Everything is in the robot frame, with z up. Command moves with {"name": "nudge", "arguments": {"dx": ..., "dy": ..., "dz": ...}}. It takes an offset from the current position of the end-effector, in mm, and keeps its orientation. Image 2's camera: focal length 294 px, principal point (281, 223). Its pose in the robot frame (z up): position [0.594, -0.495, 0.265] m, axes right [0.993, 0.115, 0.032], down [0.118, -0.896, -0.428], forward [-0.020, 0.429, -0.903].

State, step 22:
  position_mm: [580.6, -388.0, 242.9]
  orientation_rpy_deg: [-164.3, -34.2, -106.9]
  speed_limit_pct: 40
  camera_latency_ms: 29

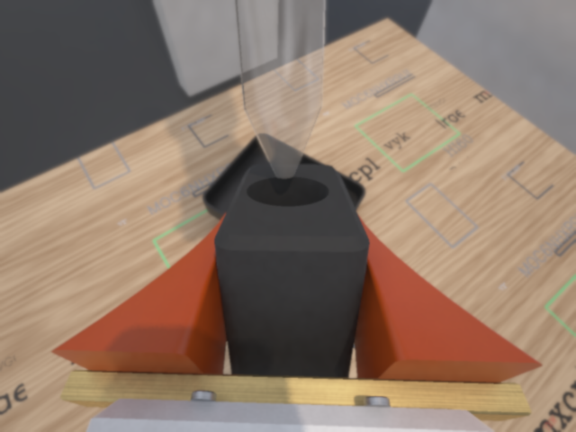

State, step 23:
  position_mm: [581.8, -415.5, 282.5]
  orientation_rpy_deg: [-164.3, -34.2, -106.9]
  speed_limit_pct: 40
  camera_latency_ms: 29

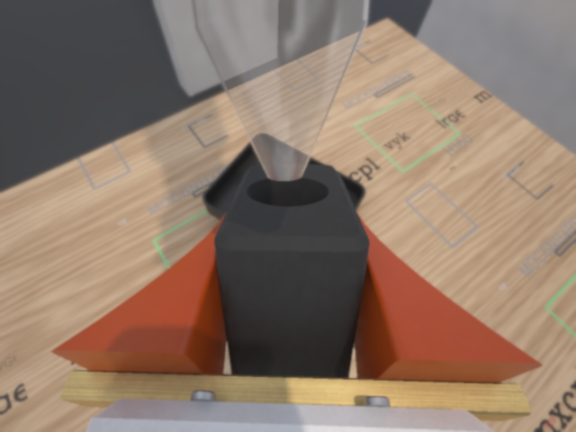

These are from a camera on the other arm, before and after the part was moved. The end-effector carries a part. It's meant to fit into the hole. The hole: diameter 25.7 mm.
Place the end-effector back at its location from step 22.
{"name": "nudge", "arguments": {"dx": -1.2, "dy": 27.5, "dz": -39.6}}
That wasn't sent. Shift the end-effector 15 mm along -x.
{"name": "nudge", "arguments": {"dx": -15.0, "dy": 0.0, "dz": 0.0}}
